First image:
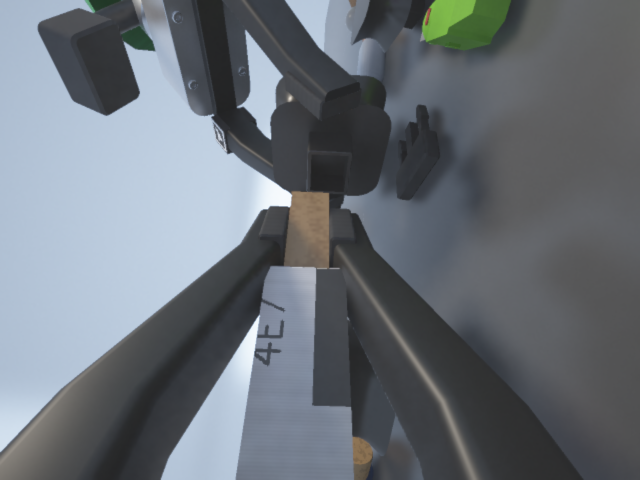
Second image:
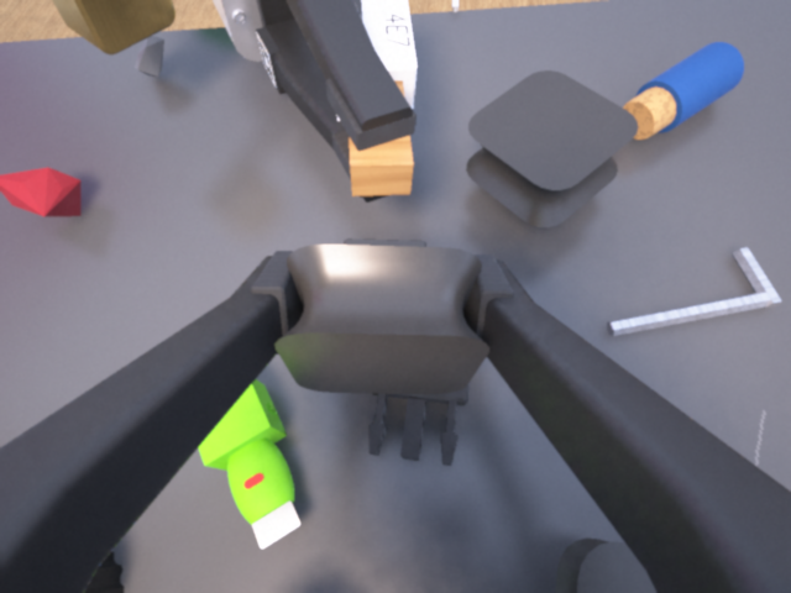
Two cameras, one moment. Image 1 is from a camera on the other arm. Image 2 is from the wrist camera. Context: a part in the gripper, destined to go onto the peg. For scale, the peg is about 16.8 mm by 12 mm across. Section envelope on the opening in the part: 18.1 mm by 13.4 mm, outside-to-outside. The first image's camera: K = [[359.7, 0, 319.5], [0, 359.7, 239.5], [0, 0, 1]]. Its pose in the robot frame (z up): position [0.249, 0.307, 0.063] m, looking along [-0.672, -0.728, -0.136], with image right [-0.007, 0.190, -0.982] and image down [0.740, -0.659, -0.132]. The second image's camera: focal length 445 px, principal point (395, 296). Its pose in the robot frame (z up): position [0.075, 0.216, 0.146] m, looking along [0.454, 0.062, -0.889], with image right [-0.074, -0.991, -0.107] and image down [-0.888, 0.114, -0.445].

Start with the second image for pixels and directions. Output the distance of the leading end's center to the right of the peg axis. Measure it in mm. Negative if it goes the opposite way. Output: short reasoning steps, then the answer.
Leading end at (384, 256), peg at (381, 181)
Gap along the axis ≈ 20.5 mm
Pushed straight on, it lands at (380, 195)
Its miss has a component of 2.4 px to the left
Scale that way ≈ 3.53 px/mm
Offset = 2.4 / 3.53 = 0.7 mm
Answer: -0.7
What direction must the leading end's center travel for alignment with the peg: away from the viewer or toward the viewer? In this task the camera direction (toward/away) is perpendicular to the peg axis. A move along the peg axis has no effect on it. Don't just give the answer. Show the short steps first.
The second image: leading end at (384, 256), peg at (381, 181)
The first image: leading end at (328, 174), peg at (309, 211)
Let g be the gap along the axis, d the offset away from the second image's camera, and s the offset to the right in the second image
s ≈ -0.7 mm
In the second image it looks 19.5 mm out along the axis: 0.75 g + 0.66 d = 19.5
In the first image it looks 6.3 mm across the axis (right is positive): 1.0 d - 0.05 s = 6.3
Solving: g = 20.5 mm, d = 6.3 mm
Answer: Toward
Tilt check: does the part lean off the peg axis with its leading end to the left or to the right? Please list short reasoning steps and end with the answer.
Leading end at (384, 256)
30 mm back along its center line: (382, 363)
If it were straight, that would be at (393, 363)
The difference has a component of 10.4 px to the left
At about 4.19 px/mm, that's 10.4 / 4.19 = 2.5 mm
Its rear end leans asin(2.5 / 30) = 5° that way, so its leading end points to the right
Answer: Right
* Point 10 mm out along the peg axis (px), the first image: (310, 192)
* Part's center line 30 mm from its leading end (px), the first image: (328, 126)
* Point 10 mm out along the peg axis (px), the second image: (383, 210)
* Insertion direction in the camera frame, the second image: [-0.07, -0.89, 0.45]
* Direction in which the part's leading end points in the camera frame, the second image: [0.01, -0.89, 0.45]
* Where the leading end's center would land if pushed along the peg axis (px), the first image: (328, 211)
